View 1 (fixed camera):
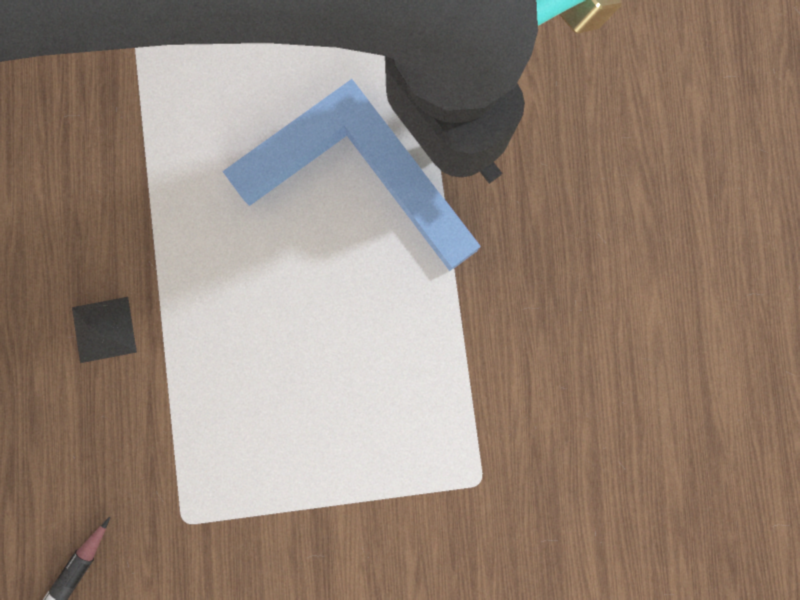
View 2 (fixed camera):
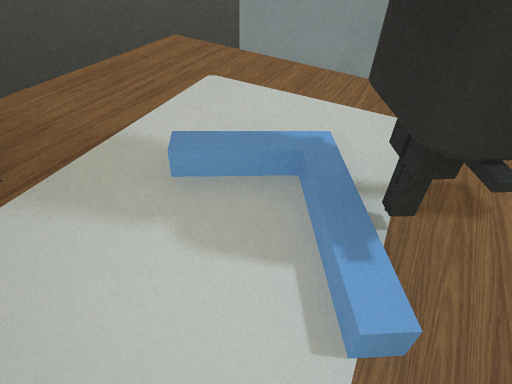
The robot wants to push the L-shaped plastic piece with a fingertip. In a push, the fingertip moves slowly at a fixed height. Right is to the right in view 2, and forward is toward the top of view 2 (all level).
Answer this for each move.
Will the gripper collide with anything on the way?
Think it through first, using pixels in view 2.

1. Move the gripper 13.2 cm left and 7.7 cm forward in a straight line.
Path of the gripper's tip: (397, 210) to (204, 138)
Height above the table: 1.5 cm to 1.5 cm
After 2.1 cm, a finger hits the L-shaped plastic piece at (352, 197).
Answer: Yes.
